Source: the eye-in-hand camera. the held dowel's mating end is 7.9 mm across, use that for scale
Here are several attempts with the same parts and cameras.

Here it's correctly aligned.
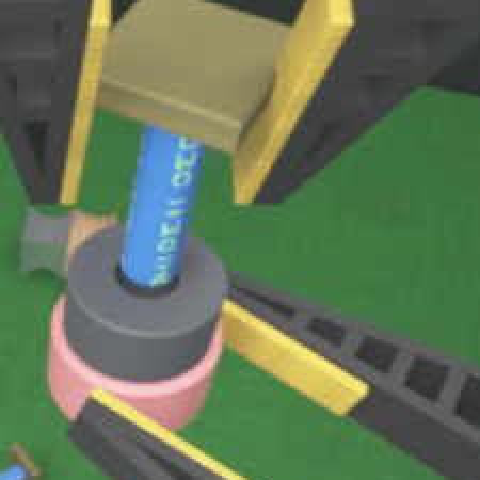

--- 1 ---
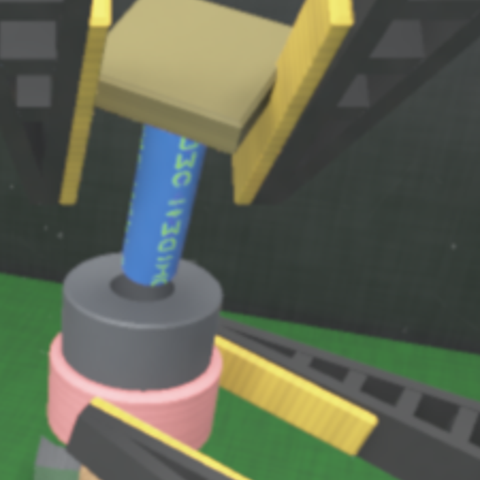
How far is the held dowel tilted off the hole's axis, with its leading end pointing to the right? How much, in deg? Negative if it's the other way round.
-4
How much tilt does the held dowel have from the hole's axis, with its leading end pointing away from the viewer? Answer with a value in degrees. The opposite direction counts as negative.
+18
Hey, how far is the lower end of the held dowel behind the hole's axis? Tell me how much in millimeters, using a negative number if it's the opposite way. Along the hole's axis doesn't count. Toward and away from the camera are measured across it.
-1.5

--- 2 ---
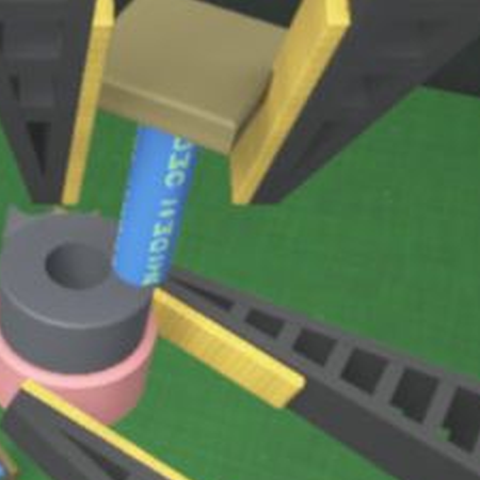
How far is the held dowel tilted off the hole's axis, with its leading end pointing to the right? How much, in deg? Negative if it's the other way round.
-1

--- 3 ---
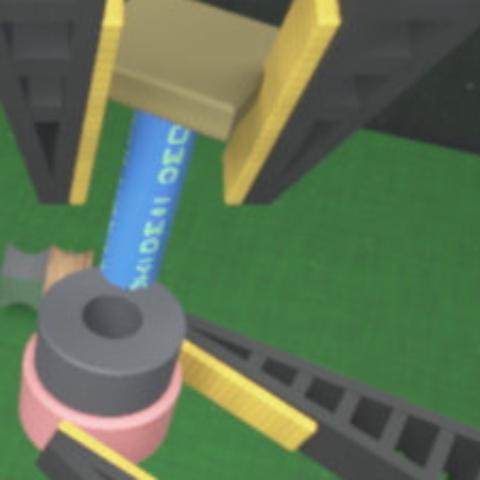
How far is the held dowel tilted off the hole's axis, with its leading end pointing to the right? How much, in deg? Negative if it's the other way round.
-2
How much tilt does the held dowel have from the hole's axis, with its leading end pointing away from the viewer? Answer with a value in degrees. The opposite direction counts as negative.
-3
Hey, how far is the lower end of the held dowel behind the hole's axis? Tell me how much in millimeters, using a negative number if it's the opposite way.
-3.5

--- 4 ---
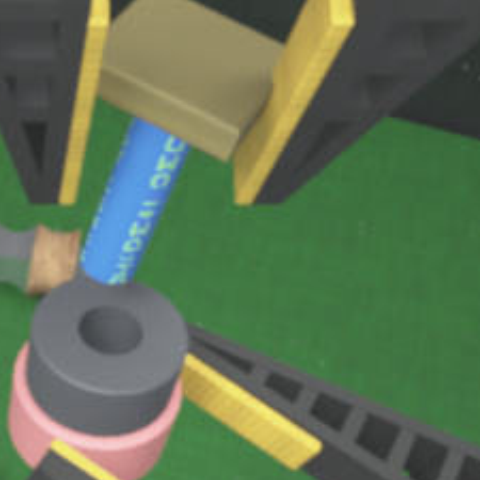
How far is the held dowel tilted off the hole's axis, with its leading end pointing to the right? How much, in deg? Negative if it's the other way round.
-7
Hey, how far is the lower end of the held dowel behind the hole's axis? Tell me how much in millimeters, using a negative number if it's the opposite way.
+5.5
